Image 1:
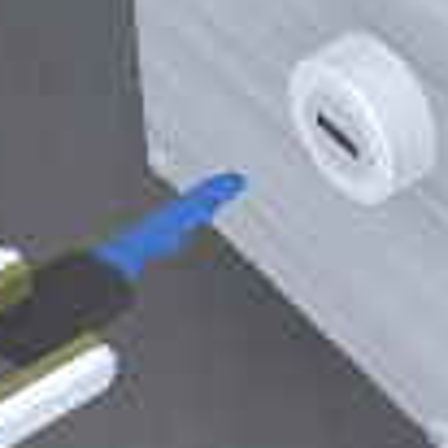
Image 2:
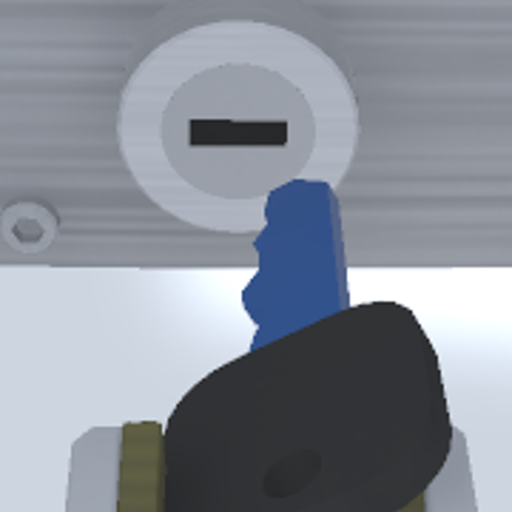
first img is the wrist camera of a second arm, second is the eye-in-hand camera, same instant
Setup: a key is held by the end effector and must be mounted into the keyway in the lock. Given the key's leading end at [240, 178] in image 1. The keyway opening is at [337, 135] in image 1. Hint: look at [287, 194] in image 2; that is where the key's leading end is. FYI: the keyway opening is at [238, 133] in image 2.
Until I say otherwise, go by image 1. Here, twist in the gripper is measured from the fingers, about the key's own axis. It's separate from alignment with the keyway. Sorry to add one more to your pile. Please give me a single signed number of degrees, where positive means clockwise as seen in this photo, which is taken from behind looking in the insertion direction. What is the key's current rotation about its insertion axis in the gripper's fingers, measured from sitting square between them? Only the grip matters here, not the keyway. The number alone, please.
-27
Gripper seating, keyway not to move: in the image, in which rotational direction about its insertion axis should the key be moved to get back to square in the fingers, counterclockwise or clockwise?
Clockwise
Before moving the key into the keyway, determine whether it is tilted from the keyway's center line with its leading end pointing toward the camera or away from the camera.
Toward
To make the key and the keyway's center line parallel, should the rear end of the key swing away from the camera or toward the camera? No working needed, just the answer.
Toward
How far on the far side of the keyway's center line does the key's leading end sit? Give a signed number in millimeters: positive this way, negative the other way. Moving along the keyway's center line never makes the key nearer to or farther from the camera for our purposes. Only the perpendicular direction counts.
4.0
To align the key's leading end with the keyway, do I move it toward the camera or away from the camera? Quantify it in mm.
4.0 mm toward
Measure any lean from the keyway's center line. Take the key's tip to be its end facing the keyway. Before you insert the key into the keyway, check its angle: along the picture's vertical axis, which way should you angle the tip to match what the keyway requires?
Down
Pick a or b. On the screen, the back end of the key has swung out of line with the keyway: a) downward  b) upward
a
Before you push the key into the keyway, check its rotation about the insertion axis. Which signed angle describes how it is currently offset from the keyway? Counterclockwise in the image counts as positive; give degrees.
+29°
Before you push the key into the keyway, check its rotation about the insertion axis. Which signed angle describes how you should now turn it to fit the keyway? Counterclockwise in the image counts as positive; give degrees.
-29°
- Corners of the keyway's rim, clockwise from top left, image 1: [317, 109], [358, 147], [357, 160], [316, 123]
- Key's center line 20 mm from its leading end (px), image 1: [124, 259]
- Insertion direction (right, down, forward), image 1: [0.78, -0.56, 0.29]
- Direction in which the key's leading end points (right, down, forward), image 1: [0.78, -0.58, 0.24]
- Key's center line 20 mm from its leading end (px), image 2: [294, 330]
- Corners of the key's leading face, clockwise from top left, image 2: [269, 191], [295, 179], [306, 197], [280, 209]
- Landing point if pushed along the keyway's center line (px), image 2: [283, 112]
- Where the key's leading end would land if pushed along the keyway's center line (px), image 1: [317, 128]
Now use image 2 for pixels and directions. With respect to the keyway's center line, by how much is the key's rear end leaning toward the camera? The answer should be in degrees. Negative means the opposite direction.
3
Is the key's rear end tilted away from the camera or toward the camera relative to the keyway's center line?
Toward
